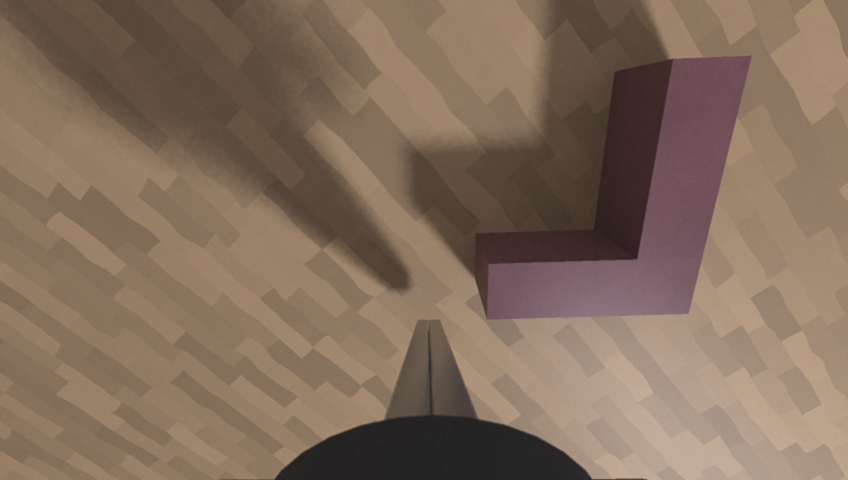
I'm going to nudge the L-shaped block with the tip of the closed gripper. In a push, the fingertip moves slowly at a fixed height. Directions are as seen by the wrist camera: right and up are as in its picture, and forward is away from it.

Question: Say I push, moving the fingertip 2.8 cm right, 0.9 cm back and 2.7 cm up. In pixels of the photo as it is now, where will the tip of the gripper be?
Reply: (499, 267)

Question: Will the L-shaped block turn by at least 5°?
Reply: No
